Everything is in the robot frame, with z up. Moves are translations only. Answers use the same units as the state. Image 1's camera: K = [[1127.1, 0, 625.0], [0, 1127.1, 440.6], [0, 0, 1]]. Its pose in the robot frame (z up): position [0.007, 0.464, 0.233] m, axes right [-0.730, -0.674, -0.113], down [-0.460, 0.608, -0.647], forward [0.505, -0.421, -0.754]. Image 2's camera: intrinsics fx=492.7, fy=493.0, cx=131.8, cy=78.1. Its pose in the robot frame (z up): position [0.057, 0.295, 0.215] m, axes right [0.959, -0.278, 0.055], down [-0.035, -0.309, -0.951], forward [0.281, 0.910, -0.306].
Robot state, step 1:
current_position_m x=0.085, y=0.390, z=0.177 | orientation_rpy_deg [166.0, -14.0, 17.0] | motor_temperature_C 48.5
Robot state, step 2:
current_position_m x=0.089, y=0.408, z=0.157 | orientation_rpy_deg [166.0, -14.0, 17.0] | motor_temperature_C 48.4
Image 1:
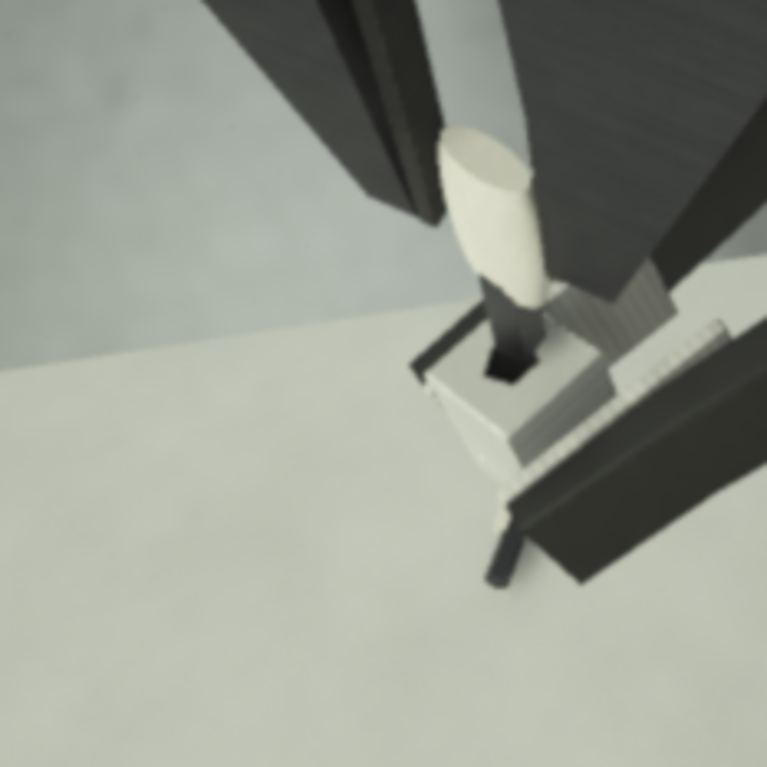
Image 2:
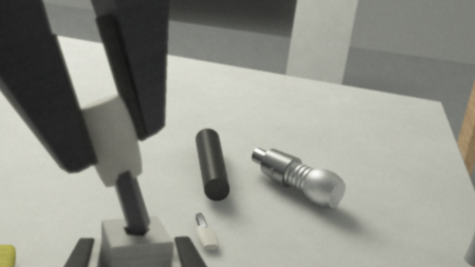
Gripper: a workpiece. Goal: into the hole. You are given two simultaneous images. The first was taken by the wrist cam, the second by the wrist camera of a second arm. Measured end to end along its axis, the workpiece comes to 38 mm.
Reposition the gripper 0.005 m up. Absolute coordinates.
x=0.089, y=0.408, z=0.162
